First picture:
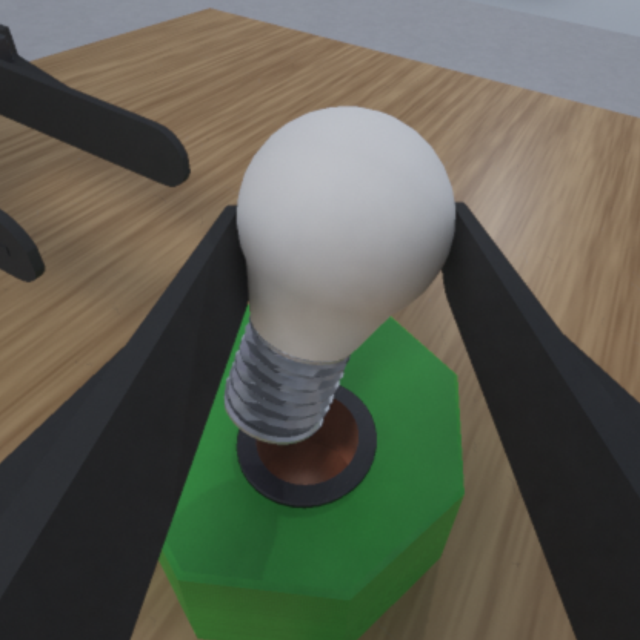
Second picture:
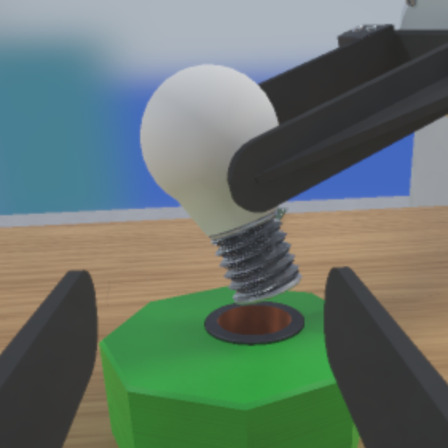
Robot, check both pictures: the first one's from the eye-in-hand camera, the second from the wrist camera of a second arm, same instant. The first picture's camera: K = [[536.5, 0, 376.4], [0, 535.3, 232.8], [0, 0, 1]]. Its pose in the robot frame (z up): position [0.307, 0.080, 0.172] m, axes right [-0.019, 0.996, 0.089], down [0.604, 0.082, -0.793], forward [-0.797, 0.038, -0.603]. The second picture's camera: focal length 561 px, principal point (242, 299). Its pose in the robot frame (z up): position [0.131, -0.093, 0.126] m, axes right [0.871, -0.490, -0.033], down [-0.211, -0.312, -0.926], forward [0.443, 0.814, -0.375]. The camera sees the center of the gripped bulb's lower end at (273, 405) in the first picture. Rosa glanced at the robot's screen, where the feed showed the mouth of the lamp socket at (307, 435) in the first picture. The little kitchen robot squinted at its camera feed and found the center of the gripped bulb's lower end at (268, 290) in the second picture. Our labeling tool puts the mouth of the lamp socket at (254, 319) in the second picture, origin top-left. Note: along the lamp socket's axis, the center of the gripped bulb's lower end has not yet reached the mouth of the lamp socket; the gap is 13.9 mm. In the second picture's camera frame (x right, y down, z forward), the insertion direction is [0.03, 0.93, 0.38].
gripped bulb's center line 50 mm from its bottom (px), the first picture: (340, 234)
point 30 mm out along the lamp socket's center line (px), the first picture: (309, 362)
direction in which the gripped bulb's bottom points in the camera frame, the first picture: [-0.36, 0.86, 0.37]
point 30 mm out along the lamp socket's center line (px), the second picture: (252, 241)
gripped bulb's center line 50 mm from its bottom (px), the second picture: (215, 152)
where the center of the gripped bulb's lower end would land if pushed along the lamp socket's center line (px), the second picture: (269, 326)
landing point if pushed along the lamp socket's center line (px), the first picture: (274, 437)
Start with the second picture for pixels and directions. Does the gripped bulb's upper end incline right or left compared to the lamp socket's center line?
left
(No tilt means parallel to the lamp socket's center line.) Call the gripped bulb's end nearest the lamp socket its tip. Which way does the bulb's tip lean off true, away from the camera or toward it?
Toward
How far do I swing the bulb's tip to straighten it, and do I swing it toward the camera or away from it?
7°, away from the camera
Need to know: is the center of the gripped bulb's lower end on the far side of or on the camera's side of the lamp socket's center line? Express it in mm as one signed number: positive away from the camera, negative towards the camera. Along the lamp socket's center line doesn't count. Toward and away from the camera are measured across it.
-7
